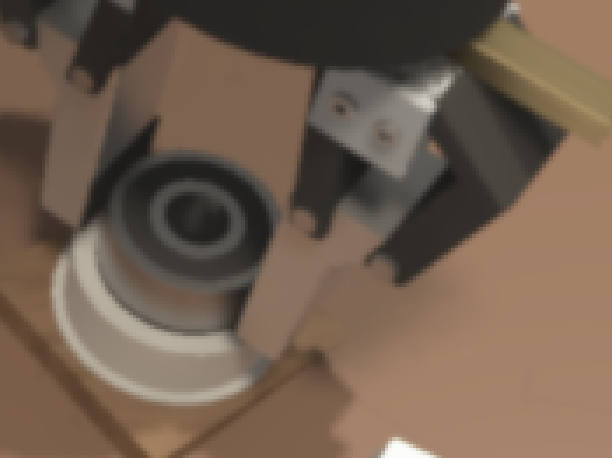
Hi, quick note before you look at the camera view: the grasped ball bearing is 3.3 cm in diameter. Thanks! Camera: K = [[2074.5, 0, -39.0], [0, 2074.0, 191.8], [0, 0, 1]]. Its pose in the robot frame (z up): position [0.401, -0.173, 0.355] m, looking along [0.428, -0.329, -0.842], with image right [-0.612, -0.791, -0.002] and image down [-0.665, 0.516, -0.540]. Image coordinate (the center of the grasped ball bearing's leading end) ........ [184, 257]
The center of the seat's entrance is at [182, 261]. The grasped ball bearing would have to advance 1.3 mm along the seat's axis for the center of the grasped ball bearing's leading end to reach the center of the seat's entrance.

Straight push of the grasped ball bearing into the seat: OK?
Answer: Yes. It's lined up and straight, so push it straight in.
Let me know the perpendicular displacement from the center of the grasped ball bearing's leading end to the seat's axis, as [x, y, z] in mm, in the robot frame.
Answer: [0.0, 0.0, 0.0]
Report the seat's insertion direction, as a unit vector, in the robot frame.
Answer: [0.00, 0.15, -0.99]
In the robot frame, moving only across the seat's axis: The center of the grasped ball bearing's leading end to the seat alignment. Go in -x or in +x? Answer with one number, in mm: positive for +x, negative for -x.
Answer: 0.0
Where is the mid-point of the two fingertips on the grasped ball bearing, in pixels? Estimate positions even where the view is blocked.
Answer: [187, 245]
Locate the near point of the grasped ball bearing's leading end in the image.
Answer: [161, 324]
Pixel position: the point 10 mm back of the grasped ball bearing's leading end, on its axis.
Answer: [194, 226]
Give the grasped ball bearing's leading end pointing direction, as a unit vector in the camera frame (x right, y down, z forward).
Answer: [-0.11, 0.61, 0.78]
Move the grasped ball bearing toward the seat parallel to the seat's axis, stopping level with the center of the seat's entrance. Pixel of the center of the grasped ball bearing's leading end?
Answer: [182, 261]
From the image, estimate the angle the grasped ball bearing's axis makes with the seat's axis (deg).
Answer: 0.0
